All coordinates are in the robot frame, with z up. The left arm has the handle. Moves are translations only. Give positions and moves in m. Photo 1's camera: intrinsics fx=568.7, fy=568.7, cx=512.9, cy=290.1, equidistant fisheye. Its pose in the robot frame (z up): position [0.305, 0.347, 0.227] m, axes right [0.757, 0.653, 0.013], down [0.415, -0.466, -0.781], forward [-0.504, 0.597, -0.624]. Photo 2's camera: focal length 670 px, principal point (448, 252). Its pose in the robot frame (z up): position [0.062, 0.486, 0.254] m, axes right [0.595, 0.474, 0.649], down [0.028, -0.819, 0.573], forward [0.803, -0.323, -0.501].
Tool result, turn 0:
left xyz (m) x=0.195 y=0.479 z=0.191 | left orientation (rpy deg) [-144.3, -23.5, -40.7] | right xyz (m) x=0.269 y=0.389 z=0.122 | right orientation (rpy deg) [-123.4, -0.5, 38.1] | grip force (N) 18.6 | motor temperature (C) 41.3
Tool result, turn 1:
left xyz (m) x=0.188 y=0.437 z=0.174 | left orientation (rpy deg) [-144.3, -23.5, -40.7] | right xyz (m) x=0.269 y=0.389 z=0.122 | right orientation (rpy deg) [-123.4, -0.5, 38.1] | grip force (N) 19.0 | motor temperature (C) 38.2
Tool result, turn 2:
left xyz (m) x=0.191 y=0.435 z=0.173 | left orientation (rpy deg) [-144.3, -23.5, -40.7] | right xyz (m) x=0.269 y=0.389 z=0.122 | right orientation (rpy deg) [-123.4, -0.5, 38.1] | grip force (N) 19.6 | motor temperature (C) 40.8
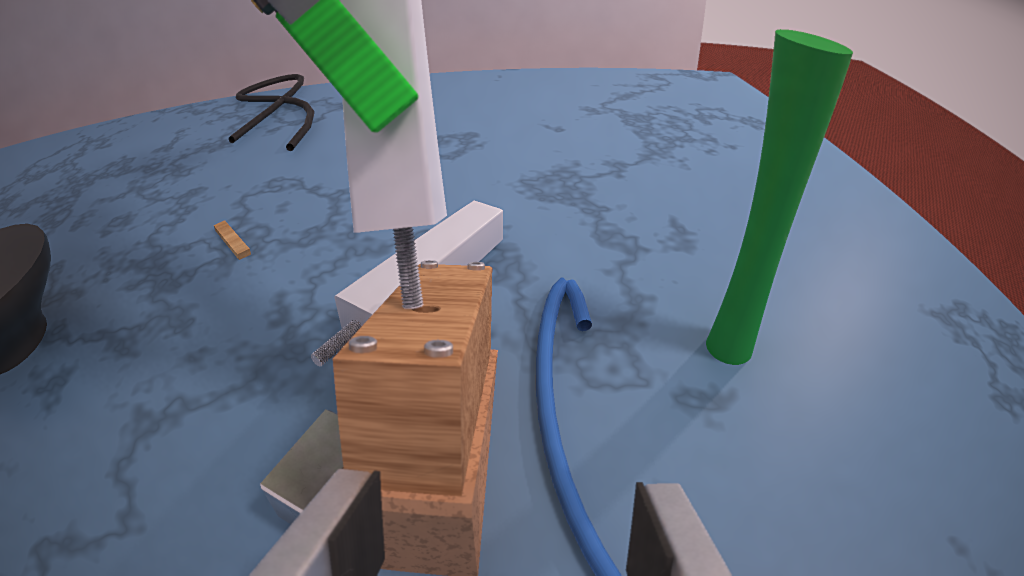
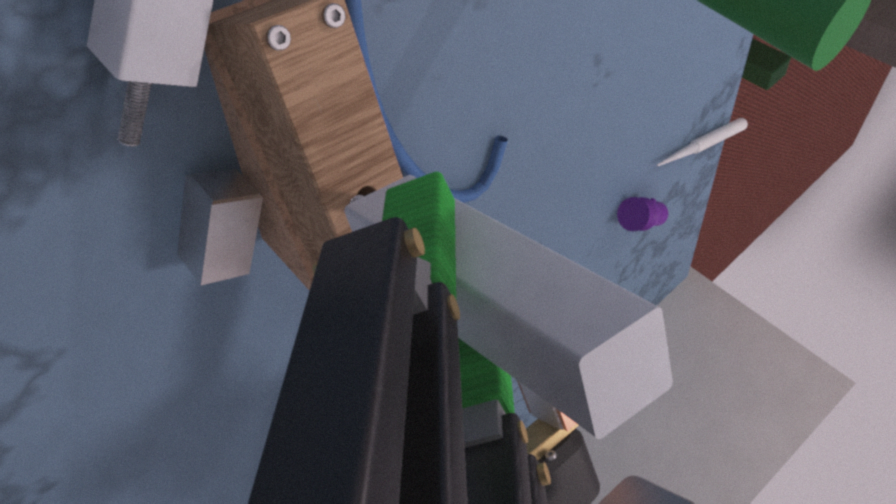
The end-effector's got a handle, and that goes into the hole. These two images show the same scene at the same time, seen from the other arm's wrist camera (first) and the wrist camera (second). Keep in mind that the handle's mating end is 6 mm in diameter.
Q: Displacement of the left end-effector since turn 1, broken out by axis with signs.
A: x=0.003 y=-0.002 z=-0.001

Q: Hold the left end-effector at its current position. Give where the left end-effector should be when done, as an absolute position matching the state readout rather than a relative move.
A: x=0.191 y=0.435 z=0.173

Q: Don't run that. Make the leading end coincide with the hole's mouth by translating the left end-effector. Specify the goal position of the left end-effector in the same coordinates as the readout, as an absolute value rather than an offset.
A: x=0.194 y=0.437 z=0.173
